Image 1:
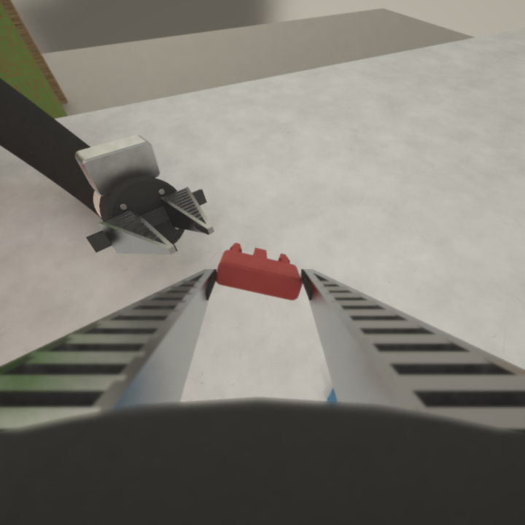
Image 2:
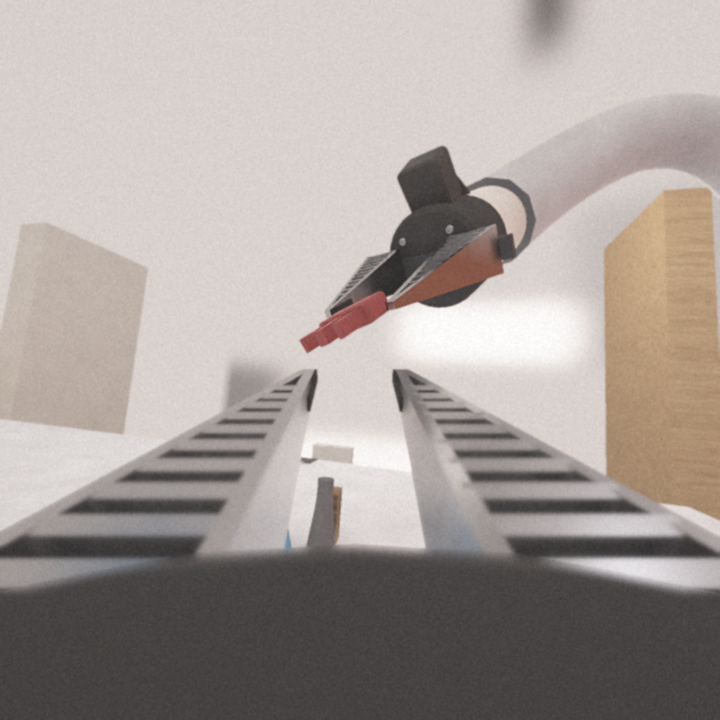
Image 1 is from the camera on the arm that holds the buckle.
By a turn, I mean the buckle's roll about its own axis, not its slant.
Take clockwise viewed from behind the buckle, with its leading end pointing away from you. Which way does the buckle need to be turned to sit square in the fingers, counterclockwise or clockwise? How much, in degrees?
Counterclockwise, 14 degrees
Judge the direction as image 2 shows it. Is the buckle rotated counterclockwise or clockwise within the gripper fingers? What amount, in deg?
Counterclockwise, 14 degrees
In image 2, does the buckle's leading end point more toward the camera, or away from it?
Toward
